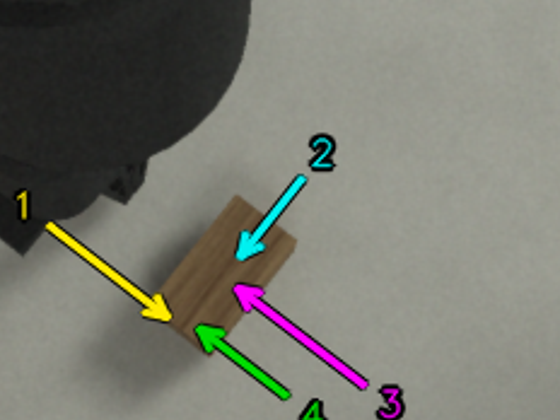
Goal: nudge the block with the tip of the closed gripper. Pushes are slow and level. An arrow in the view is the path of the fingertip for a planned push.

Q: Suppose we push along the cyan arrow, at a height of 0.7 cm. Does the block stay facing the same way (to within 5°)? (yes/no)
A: yes
